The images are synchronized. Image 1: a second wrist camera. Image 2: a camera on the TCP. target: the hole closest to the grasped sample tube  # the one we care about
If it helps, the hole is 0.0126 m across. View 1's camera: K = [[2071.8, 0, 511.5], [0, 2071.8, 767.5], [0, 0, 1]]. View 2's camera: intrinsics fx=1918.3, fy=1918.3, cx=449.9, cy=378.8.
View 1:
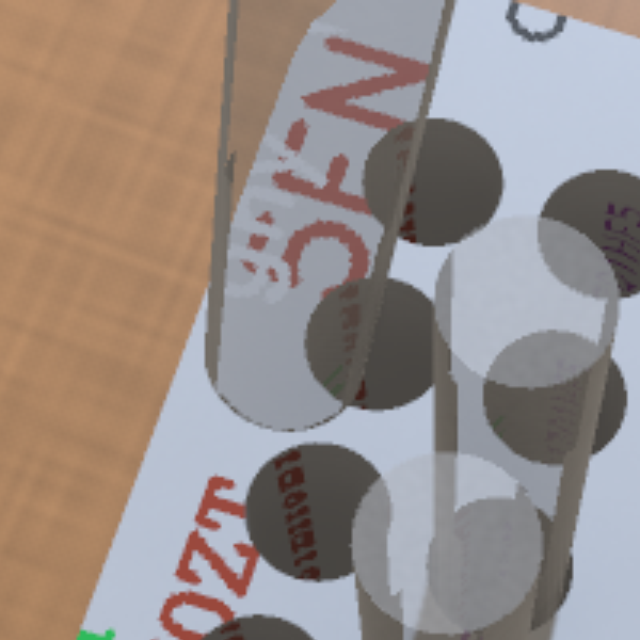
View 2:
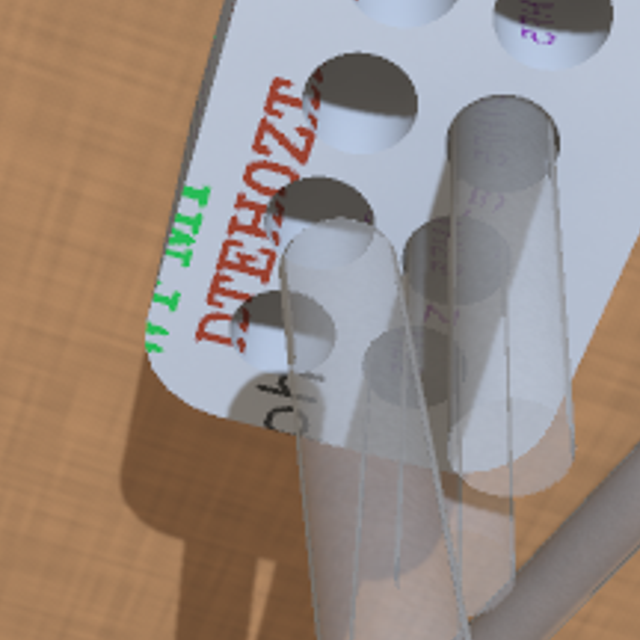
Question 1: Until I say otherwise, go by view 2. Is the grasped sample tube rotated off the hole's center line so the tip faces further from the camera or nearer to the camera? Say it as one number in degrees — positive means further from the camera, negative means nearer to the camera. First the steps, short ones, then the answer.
If it were straight, the grasped sample tube would be seen about 35° from end-on
It's seen about 34° from end-on
Its rear end leans 35 - 34 = 1° nearer to the camera, so its tip points further from the camera
Final answer: 1

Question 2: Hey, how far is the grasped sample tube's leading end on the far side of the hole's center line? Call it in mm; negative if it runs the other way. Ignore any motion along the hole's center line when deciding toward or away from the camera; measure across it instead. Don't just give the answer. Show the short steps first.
View 2: tip at (337, 264), hole at (360, 104)
View 1: tip at (284, 362), hole at (318, 511)
Let g be the gap along the axis, d the offset away from view 2's camera, and s the offset to the right in view 2
s ≈ -0.8 mm
In view 2 it looks 15.3 mm out along the axis: 0.5 g + 0.86 d = 15.3
In view 1 it looks 10.8 mm out along the axis: 0.34 g - 0.91 d - 0.24 s = 10.8
Solving: g = 30.8 mm, d = -0.1 mm
Final answer: -0.1

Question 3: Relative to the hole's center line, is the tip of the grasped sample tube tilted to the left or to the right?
left

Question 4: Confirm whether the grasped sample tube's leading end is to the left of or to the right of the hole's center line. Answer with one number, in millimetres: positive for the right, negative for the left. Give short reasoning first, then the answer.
Tip at (337, 264), hole at (360, 104)
Gap along the axis ≈ 30.5 mm
Pushed straight in, it lands at (352, 102)
Its miss has a component of 7.4 px to the left
Scale that way ≈ 9.26 px/mm
Offset = 7.4 / 9.26 = 0.8 mm
Final answer: -0.8
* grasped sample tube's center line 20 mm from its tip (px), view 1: (306, 224)
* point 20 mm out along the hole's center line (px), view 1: (304, 421)
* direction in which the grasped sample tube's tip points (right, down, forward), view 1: [-0.17, 0.24, 0.96]
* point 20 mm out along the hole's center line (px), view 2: (351, 205)
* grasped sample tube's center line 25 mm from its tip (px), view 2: (361, 424)
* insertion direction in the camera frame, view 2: [0.01, -0.62, 0.79]
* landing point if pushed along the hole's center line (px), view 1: (309, 509)
